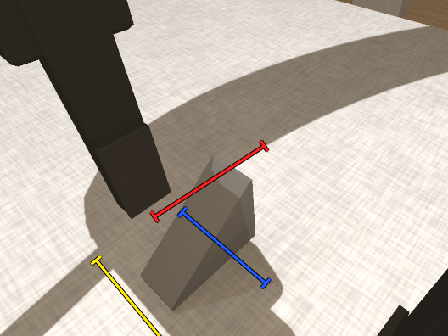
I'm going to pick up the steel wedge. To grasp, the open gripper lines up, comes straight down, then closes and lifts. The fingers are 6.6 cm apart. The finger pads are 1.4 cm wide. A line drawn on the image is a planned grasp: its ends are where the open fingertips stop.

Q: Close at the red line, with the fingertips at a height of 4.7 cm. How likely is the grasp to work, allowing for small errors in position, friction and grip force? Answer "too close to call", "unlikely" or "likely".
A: unlikely
